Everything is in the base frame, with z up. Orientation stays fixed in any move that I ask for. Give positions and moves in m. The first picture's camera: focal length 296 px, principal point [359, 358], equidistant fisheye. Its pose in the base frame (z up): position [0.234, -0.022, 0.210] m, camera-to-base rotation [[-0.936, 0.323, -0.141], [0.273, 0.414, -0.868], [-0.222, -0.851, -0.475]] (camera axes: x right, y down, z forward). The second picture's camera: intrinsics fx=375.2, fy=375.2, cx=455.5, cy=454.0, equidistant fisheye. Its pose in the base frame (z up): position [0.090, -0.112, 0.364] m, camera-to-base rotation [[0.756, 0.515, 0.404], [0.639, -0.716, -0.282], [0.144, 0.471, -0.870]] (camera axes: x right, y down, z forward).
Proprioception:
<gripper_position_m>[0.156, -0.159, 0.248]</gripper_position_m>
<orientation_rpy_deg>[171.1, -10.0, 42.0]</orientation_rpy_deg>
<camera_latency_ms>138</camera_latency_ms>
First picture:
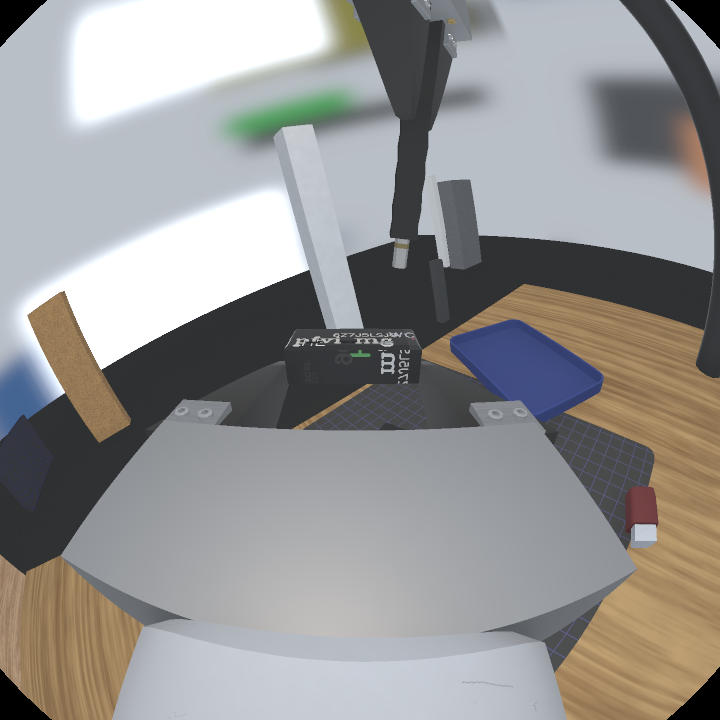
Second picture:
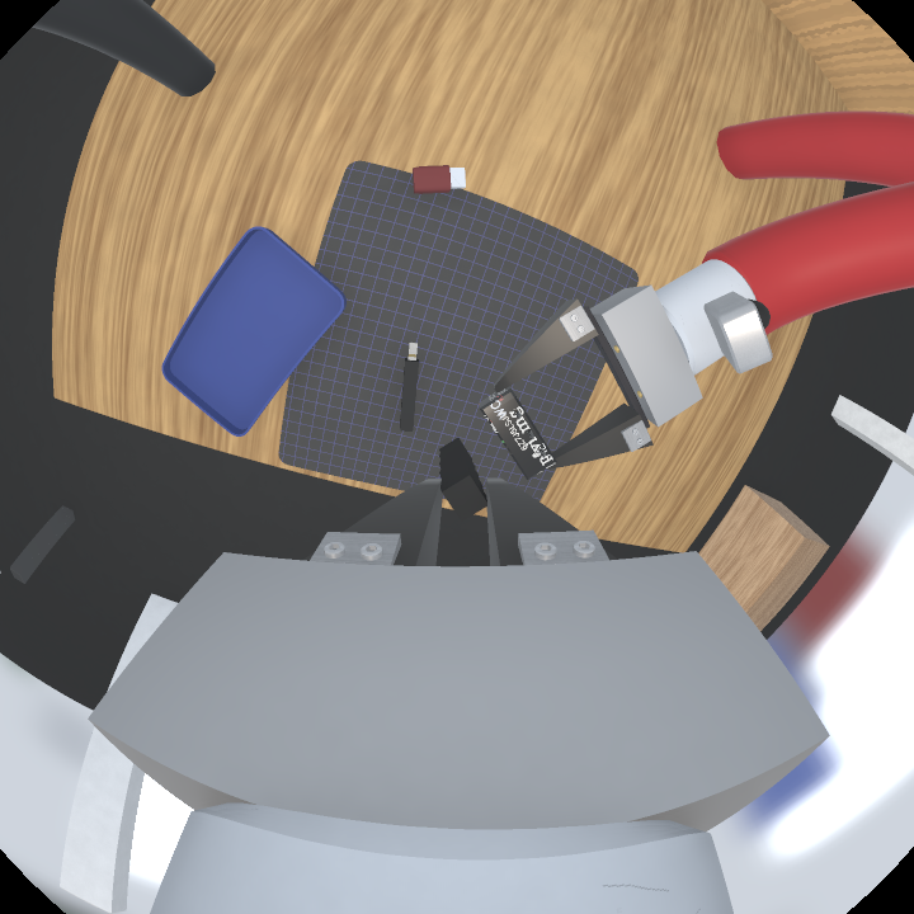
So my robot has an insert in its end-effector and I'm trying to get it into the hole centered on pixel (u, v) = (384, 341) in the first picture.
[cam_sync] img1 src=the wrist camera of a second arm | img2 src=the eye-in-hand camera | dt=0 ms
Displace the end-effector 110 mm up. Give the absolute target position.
[0.156, -0.159, 0.358]
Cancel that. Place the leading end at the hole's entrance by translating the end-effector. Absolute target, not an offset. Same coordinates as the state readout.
[0.183, -0.123, 0.226]
